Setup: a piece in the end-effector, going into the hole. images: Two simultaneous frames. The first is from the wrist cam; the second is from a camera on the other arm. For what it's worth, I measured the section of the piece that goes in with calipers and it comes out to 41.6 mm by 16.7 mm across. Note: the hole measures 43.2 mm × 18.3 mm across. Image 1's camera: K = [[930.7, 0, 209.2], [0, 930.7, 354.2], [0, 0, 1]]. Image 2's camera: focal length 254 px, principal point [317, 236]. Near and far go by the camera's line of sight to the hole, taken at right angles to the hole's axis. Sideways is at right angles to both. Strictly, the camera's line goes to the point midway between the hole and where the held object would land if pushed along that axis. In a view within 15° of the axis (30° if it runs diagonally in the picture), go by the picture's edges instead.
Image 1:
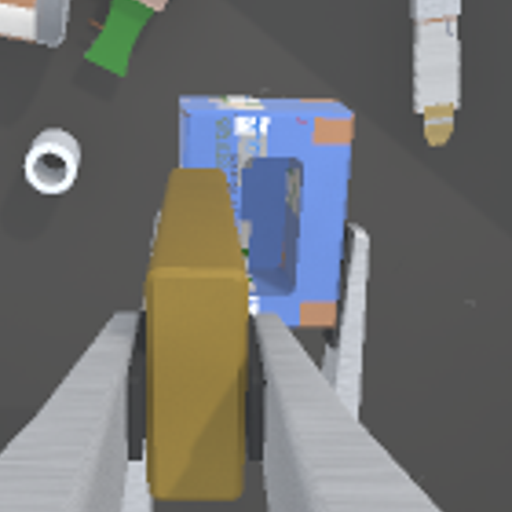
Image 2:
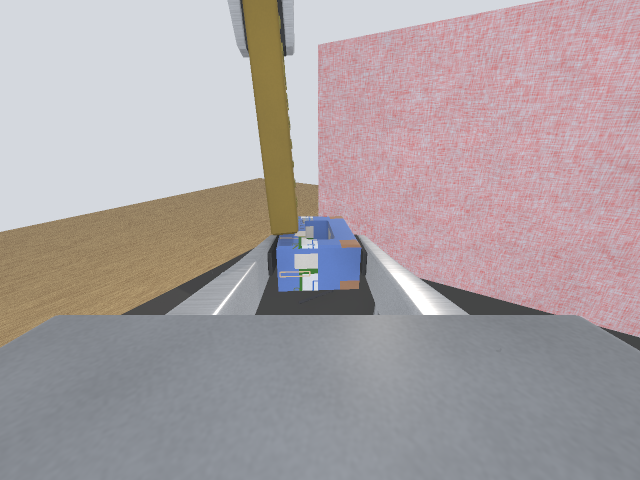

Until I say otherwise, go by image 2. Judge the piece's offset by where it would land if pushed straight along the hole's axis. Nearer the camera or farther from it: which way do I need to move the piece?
Farther from it.
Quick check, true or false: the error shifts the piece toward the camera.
True
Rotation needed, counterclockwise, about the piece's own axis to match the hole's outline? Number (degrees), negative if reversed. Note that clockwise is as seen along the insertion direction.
-1
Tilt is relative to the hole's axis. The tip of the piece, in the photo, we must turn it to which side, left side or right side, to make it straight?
left
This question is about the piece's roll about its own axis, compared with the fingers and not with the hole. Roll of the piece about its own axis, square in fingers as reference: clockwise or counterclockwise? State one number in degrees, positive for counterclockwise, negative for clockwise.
0
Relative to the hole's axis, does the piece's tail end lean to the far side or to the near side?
far side
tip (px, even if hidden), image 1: [197, 238]
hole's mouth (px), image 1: [269, 229]
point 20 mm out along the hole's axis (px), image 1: [279, 247]
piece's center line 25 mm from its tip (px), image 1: [197, 255]
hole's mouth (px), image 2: [318, 228]
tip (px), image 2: [286, 227]
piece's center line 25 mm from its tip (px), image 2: [282, 190]
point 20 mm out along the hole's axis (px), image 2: [318, 200]
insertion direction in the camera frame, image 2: [0.00, 0.94, 0.33]
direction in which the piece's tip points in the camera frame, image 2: [0.07, 0.96, 0.26]
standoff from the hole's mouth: 2.1 mm
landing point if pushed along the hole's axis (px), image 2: [286, 230]
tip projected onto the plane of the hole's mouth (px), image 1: [196, 236]
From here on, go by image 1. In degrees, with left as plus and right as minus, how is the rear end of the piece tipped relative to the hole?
+2°
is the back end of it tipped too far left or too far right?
left
